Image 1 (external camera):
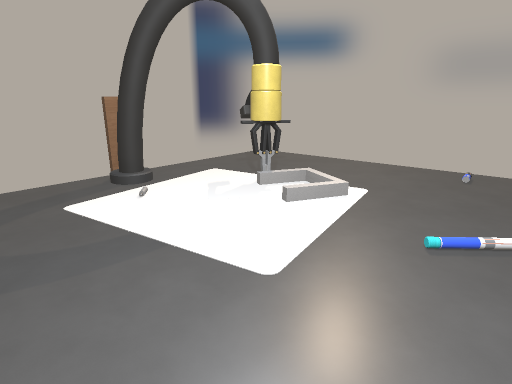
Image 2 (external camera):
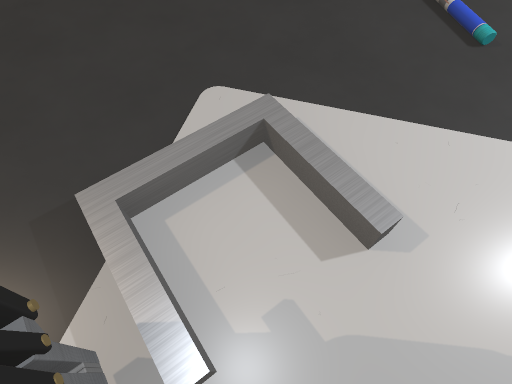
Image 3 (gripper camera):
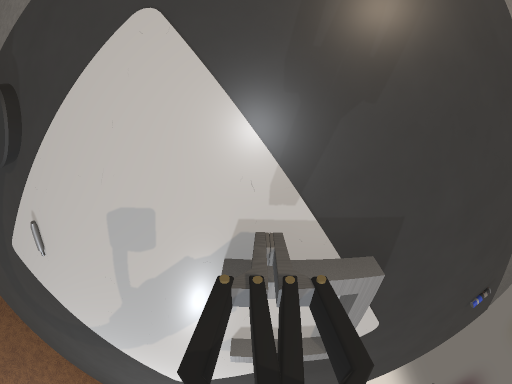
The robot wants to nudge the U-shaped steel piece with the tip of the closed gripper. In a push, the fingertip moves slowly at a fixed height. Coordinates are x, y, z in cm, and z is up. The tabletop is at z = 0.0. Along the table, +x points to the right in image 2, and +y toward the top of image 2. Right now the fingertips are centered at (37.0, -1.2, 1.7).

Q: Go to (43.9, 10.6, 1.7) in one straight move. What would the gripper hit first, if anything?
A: The U-shaped steel piece
